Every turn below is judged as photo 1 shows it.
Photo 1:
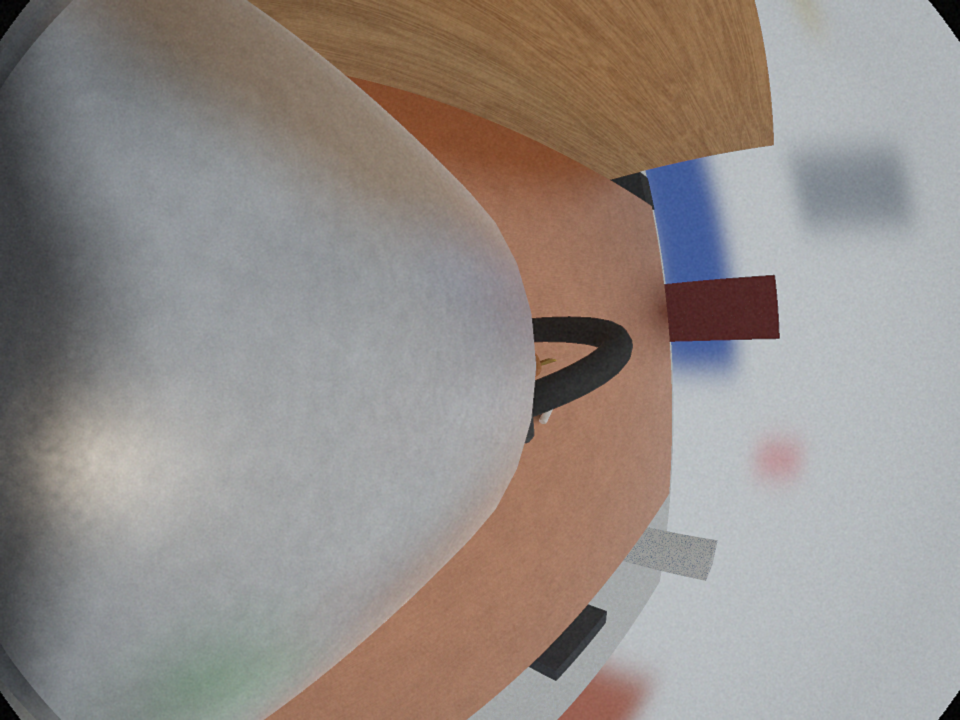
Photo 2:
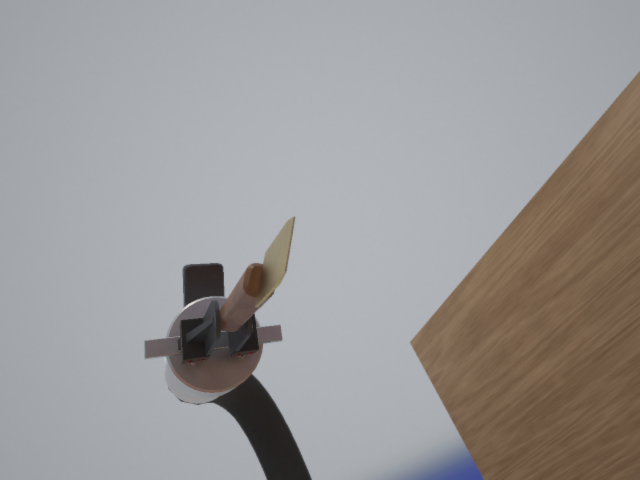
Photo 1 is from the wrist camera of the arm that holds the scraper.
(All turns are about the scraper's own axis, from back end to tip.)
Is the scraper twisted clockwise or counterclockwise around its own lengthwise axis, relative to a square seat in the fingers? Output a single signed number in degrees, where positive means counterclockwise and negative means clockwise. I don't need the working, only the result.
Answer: 17
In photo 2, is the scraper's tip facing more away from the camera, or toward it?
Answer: toward
